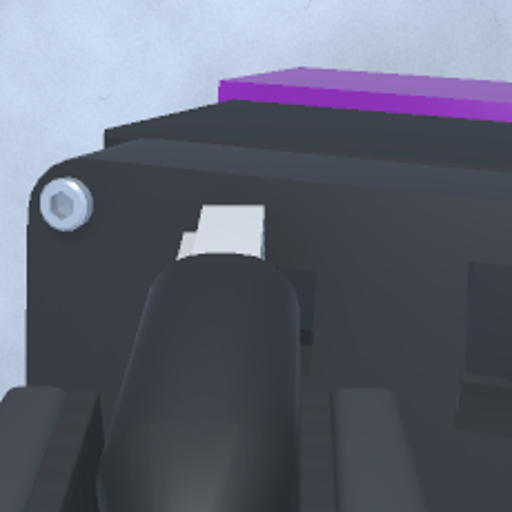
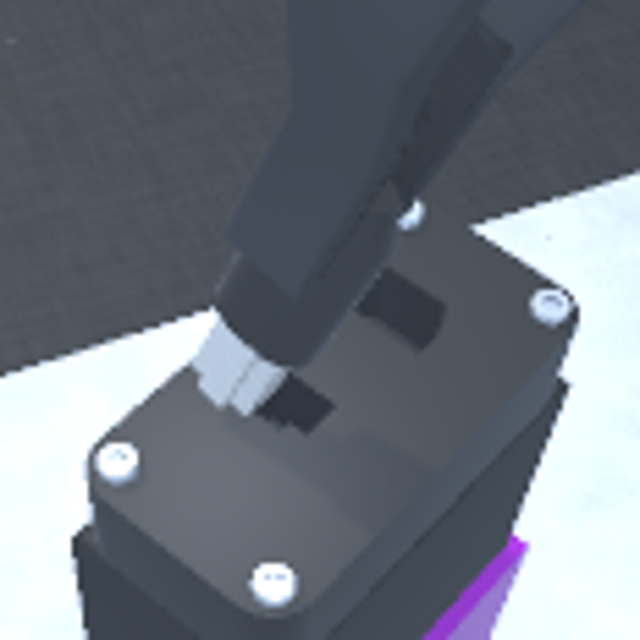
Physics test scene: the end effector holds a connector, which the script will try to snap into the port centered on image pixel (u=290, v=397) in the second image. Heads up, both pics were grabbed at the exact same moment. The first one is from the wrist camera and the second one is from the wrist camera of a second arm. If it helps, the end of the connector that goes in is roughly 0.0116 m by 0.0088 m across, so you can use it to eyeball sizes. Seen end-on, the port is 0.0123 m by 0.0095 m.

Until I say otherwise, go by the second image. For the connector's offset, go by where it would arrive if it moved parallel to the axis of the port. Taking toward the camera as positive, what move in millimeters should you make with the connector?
0.7 mm
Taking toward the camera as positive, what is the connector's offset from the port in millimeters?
-0.7 mm
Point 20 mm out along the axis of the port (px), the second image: [299, 315]
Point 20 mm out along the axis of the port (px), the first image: [224, 387]
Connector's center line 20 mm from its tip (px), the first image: [220, 361]
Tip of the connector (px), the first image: [235, 252]
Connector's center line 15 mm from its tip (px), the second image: [269, 321]
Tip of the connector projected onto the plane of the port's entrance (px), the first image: [241, 247]
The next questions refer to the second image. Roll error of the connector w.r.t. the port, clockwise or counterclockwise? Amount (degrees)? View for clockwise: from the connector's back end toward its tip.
1° counterclockwise
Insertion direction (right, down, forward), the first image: [0.26, -0.13, 0.96]
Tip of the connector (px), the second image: [230, 380]
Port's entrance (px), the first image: [281, 320]
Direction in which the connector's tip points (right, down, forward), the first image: [0.01, -0.39, 0.92]
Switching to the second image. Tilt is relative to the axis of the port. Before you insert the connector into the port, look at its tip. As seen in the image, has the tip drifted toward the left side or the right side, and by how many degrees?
The left side, 20 degrees
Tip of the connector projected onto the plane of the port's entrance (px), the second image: [229, 389]
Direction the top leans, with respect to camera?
Away from the camera.
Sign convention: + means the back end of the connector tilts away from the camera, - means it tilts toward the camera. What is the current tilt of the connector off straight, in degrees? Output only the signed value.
+3
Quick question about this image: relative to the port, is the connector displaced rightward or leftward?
It's displaced leftward.
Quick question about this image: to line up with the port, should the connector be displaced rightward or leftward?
It should be displaced rightward.
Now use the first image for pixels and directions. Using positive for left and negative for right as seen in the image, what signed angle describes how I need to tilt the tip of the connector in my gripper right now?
-14°
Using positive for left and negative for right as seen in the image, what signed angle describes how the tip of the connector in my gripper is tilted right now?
14°
